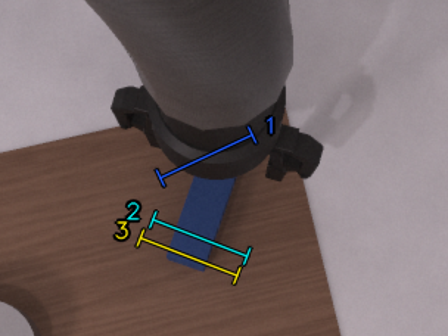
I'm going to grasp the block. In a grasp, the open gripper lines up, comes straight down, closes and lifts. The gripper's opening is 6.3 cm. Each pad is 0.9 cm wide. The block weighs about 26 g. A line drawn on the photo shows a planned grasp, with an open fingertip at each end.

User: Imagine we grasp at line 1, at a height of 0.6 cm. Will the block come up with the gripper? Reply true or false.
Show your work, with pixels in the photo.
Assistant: Open fingertips: [160, 177] and [252, 134]
Way in: clear.
The fingers overlap it by 1.1 cm from their tips.
They meet a corner or a slope.
That's too steep for friction to hold.
Answer: false
